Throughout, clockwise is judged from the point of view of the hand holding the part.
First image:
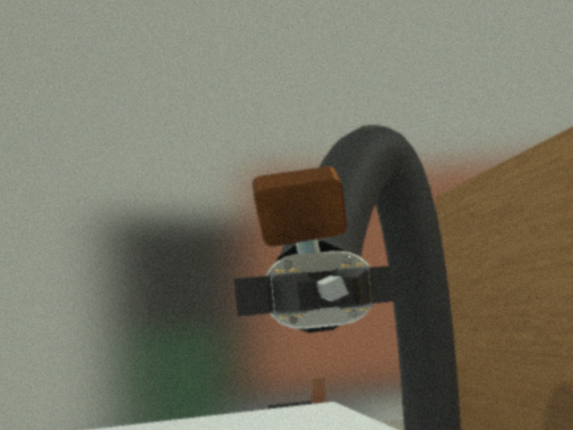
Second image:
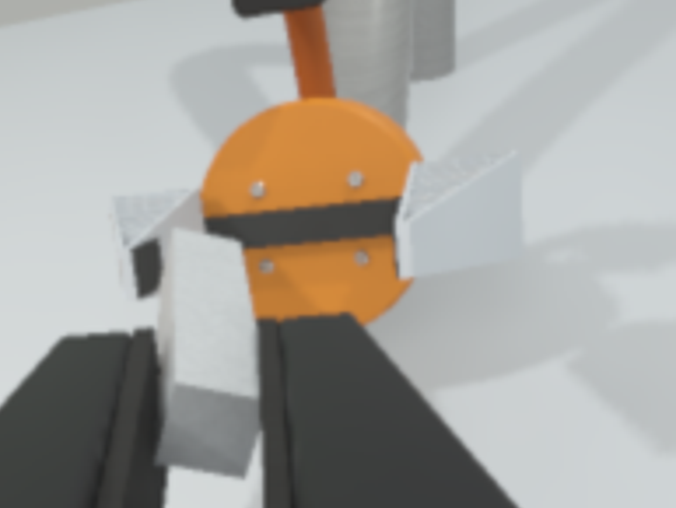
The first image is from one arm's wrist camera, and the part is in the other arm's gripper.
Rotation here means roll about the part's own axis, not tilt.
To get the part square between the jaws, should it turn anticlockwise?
yes
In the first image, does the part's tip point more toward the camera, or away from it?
toward
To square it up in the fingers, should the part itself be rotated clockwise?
no
